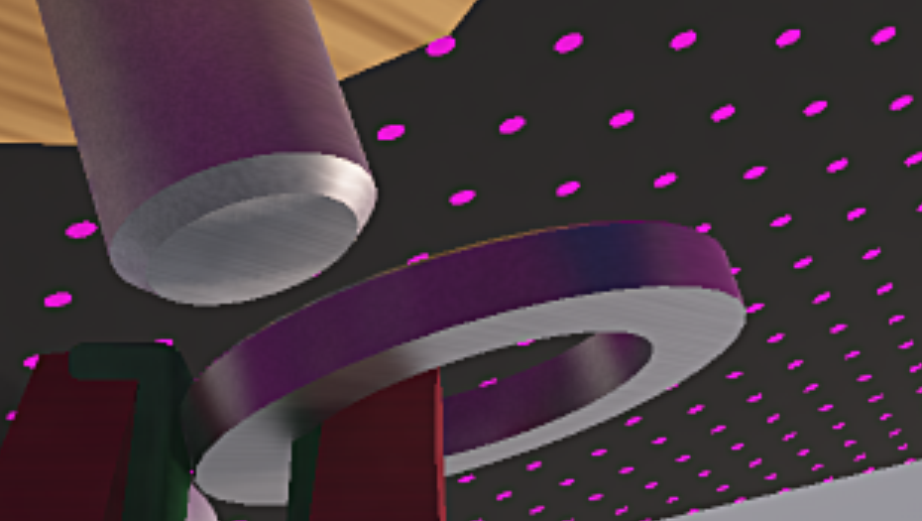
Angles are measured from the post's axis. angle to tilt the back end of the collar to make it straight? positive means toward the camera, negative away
+4.7°
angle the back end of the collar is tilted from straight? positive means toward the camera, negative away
-4.7°
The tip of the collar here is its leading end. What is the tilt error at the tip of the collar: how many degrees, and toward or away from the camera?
4.7° toward the camera
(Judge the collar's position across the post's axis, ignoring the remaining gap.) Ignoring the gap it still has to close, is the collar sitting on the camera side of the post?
Yes
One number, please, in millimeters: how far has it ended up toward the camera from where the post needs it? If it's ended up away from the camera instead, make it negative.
+2.7 mm
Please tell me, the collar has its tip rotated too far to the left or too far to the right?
Too far to the right.
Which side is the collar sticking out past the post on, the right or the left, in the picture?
right
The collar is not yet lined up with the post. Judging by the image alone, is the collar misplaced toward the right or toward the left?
Toward the right
